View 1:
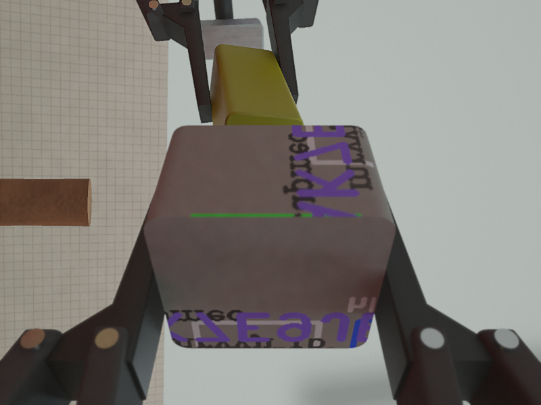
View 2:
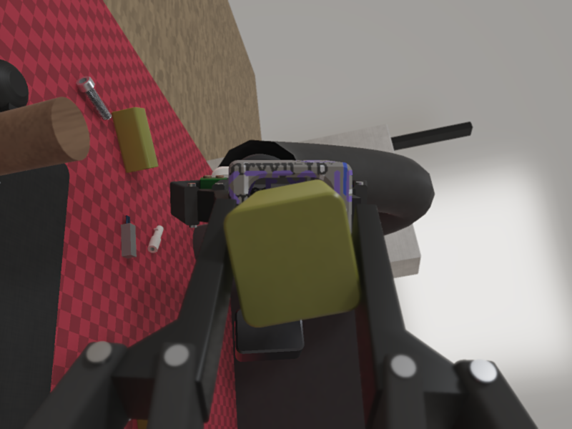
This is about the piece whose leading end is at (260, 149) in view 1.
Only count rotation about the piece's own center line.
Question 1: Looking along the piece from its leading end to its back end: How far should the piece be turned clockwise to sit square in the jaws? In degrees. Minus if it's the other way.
-13
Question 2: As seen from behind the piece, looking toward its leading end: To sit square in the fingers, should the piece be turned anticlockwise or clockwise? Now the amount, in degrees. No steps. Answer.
13° clockwise
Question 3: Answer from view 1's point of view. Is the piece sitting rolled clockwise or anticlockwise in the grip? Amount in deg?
13° clockwise
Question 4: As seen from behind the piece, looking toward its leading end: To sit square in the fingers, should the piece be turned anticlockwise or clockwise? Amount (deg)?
13° clockwise
